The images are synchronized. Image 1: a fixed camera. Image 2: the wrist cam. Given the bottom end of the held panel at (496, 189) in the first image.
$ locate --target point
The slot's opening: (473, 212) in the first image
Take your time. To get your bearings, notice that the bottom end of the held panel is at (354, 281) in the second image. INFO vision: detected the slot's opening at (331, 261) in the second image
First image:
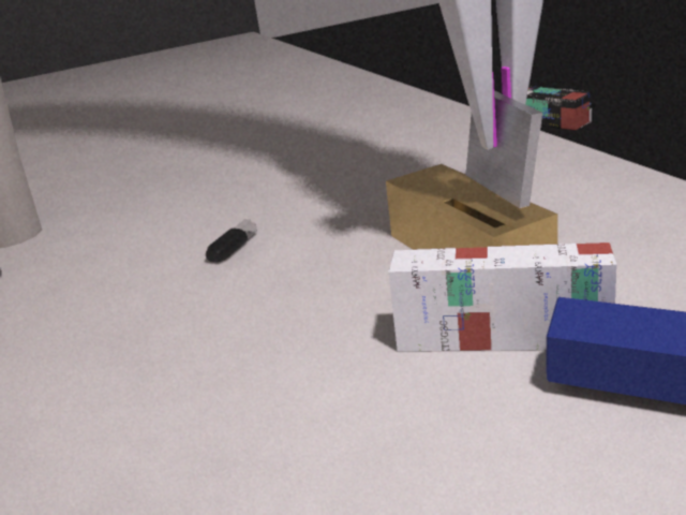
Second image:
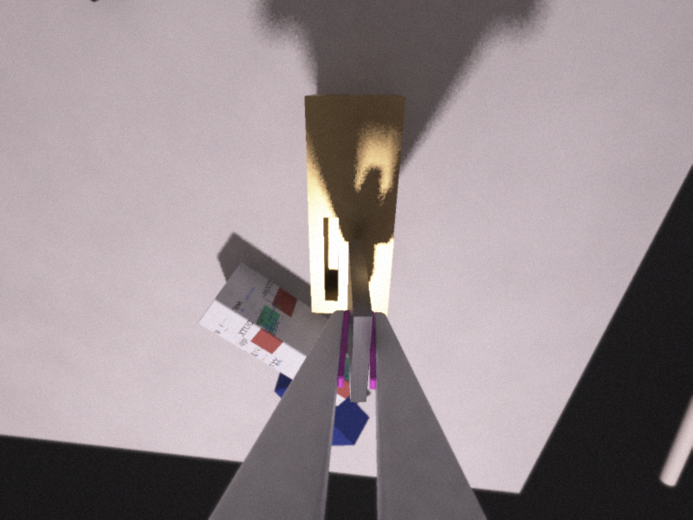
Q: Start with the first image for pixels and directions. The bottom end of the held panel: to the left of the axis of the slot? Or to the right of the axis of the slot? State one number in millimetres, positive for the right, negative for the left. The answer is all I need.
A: 12.8
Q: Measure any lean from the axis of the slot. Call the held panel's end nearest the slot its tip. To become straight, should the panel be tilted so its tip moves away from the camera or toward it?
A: It should be tilted so its tip moves toward the camera.
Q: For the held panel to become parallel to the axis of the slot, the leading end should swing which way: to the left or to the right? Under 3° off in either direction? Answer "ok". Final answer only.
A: Right
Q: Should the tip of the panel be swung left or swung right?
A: It should be swung right.
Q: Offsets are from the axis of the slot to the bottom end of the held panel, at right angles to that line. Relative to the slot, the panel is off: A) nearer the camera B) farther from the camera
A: B
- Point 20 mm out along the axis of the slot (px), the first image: (471, 178)
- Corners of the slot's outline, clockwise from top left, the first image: (443, 201), (453, 198), (506, 223), (495, 227)
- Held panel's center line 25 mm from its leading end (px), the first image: (501, 146)
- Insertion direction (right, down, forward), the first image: [0.13, 0.89, 0.44]
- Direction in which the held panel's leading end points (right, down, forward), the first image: [0.00, 0.87, 0.50]
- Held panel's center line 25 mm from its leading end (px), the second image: (356, 315)
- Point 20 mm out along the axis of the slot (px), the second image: (327, 281)
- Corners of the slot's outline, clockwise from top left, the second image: (323, 217), (338, 218), (337, 300), (325, 300)
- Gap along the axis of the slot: 10.8 mm
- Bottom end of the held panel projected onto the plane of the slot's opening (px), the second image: (355, 270)
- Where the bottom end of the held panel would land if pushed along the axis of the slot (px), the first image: (496, 208)
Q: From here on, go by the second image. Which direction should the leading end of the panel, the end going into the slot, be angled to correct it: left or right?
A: right
